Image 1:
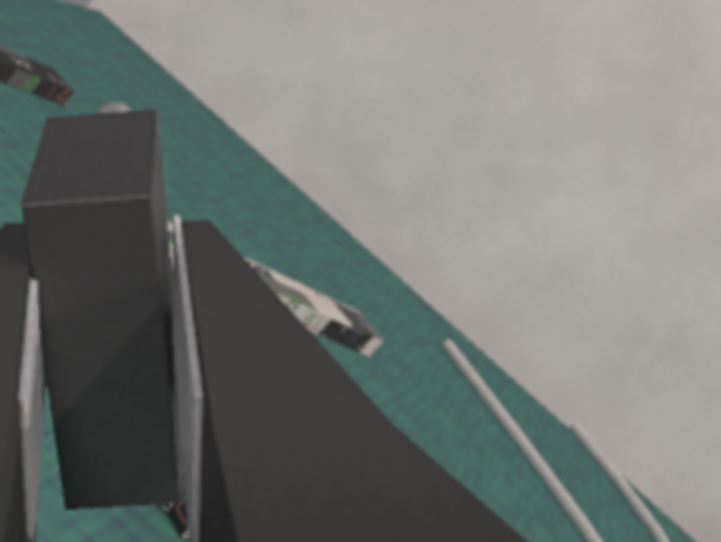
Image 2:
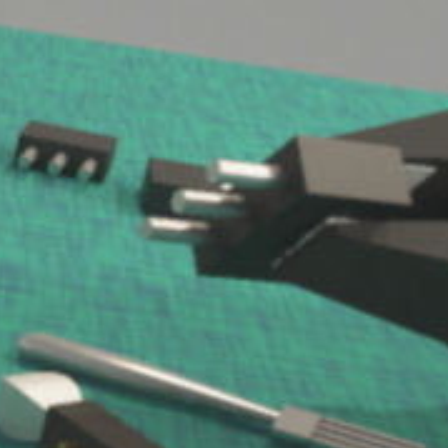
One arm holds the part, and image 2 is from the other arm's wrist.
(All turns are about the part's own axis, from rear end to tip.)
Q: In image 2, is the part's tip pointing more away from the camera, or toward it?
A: toward

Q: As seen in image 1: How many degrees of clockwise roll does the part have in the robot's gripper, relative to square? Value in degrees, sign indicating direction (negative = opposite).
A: -5
